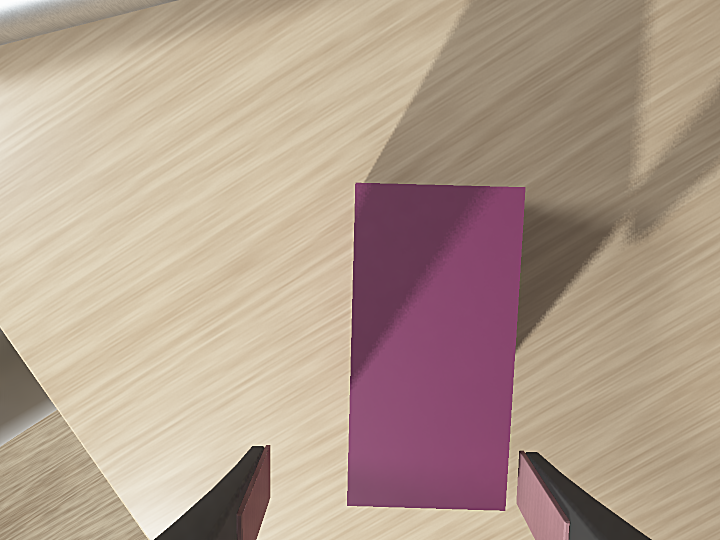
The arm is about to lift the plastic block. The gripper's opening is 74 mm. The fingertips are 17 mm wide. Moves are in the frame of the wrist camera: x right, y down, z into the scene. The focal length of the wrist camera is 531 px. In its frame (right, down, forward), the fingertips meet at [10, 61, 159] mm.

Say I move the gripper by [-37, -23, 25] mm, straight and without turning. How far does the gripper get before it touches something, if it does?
About 7 mm

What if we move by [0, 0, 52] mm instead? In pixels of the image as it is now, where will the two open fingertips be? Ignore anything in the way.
[292, 421] and [478, 425]
